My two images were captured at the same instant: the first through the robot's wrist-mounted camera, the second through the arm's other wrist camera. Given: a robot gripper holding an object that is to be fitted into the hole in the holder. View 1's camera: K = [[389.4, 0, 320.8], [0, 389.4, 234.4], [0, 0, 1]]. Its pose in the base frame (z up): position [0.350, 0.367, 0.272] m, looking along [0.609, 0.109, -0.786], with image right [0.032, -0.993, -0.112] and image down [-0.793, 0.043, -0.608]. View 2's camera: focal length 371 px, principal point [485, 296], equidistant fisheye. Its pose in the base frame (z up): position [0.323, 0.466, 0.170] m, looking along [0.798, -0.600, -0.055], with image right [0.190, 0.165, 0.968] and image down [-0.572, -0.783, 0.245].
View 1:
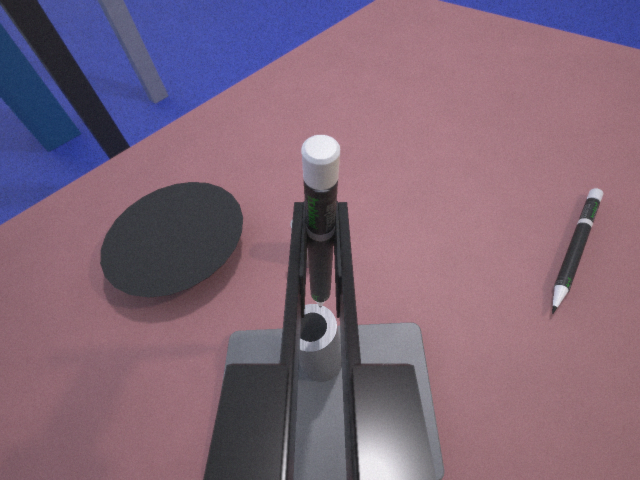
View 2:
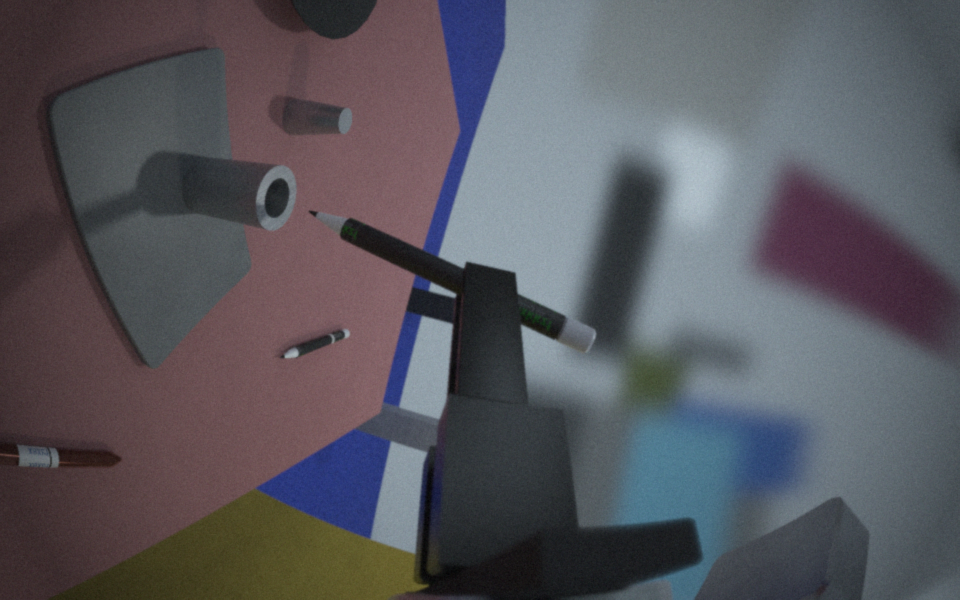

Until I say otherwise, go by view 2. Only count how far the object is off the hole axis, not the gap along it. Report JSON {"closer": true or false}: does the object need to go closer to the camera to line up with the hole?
{"closer": true}

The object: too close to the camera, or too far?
Too far
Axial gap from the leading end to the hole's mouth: 13.8 mm
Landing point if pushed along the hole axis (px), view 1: [323, 317]
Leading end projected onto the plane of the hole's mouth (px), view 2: [285, 206]
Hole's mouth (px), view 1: [311, 326]
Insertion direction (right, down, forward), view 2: [-0.97, -0.25, 0.05]
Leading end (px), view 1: [320, 306]

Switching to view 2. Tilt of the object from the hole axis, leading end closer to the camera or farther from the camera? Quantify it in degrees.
Farther, 4.4°

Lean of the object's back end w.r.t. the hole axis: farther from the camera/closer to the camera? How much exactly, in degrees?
Closer, 4.4°
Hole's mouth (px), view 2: [277, 198]
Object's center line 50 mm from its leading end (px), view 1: [320, 271]

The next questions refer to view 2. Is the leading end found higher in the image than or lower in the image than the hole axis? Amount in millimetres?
Lower, 3.0 mm
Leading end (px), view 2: [309, 211]
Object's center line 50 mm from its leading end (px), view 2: [400, 253]

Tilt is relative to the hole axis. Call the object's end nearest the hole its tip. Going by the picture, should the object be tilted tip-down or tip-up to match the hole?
tip-down

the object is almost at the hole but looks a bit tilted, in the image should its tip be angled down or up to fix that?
its tip should be angled down.
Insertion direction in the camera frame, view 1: [0.11, 0.61, 0.79]
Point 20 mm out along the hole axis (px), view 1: [306, 311]
